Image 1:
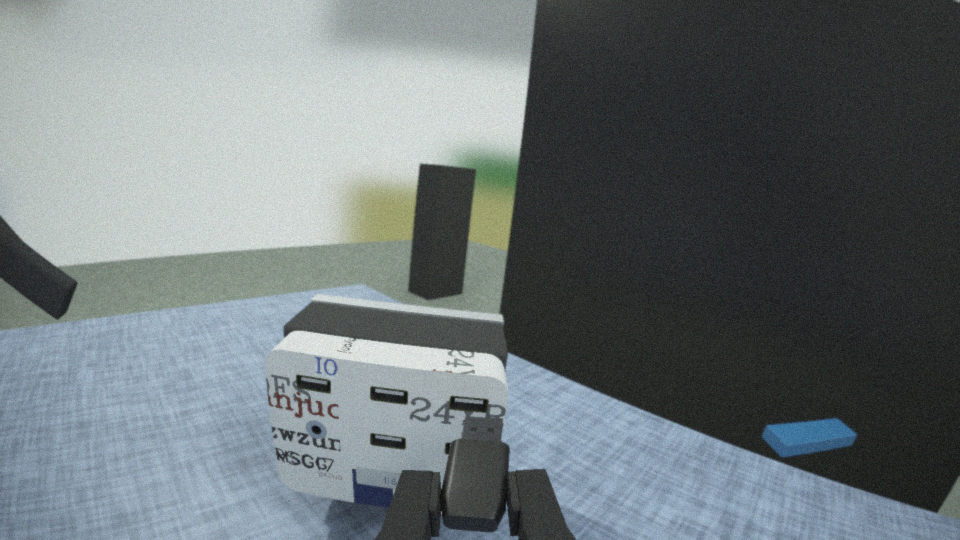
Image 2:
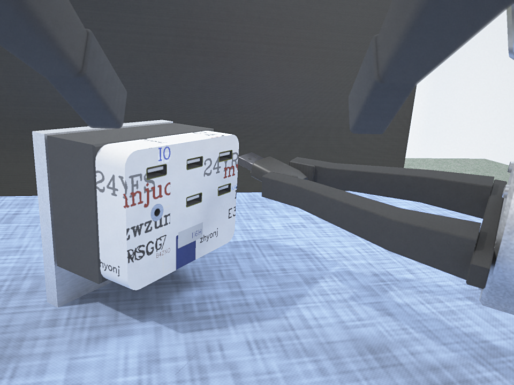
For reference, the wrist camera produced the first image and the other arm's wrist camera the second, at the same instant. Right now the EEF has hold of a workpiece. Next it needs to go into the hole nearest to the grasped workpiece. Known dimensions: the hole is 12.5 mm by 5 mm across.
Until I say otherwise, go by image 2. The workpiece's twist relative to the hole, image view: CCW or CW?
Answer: CCW
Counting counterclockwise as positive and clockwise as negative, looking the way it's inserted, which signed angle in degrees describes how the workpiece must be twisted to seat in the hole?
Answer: -7°
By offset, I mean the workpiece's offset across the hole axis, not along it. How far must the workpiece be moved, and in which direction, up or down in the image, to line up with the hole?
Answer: 0.8 mm down
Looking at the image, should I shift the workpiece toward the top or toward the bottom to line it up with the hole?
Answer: Shift it toward the bottom of the image.
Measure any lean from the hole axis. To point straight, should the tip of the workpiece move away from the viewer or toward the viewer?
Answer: toward
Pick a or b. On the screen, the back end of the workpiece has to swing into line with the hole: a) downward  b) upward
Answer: b
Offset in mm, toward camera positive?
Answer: -4.9 mm
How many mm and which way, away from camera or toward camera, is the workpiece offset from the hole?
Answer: 4.9 mm away from the camera.
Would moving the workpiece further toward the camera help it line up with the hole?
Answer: Yes
